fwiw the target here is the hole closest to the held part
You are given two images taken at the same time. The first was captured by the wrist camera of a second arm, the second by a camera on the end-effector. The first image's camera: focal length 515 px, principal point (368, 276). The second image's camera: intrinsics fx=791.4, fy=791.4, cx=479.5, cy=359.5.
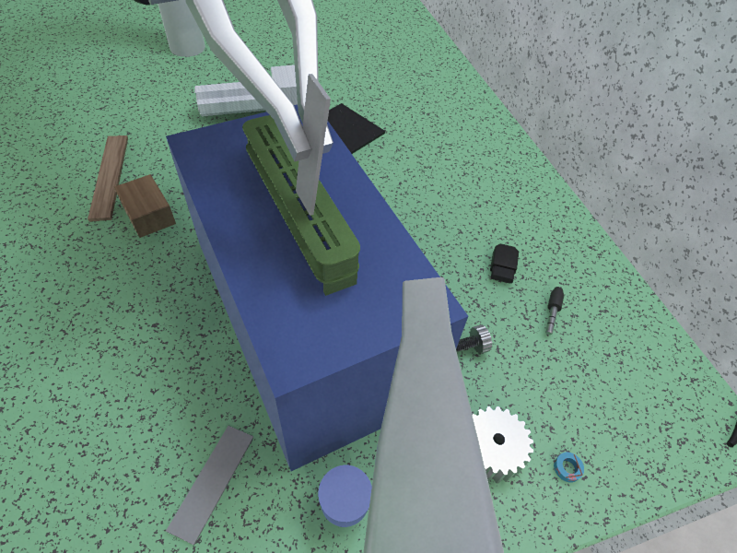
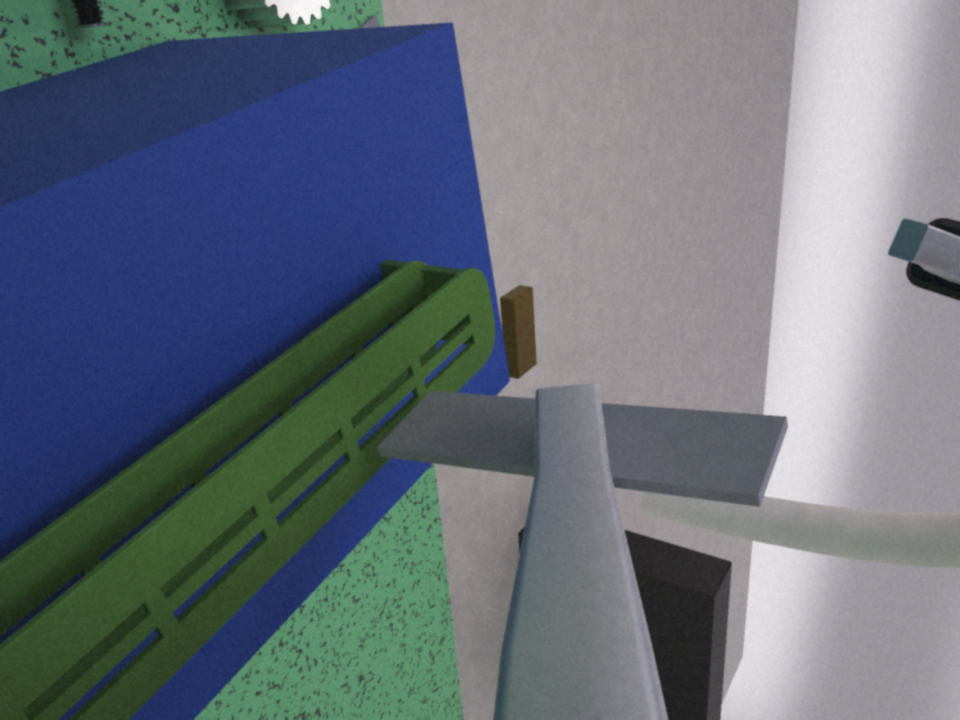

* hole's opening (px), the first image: (304, 208)
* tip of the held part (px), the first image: (304, 202)
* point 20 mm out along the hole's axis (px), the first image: (303, 183)
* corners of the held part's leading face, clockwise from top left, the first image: (295, 191), (299, 190), (313, 214), (309, 215)
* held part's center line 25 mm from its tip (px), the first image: (308, 171)
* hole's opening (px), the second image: (389, 418)
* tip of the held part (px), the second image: (405, 422)
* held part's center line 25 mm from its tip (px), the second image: (499, 431)
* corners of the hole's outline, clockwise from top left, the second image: (357, 441), (416, 387), (418, 396), (360, 451)
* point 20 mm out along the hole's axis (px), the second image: (461, 437)
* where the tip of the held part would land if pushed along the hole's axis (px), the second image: (389, 418)
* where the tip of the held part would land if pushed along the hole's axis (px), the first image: (304, 208)

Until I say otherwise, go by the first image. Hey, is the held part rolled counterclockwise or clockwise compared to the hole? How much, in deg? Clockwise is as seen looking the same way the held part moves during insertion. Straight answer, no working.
1° counterclockwise

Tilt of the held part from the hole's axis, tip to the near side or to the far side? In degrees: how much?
0°

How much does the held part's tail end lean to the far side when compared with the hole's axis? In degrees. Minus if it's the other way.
0

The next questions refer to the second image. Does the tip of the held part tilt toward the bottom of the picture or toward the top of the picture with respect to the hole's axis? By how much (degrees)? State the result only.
7° down

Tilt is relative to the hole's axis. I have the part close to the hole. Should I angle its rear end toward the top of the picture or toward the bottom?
Bottom
